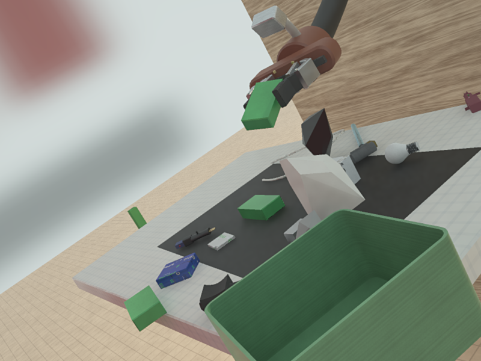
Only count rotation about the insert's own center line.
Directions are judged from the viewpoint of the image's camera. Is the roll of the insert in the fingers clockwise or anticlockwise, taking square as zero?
Clockwise
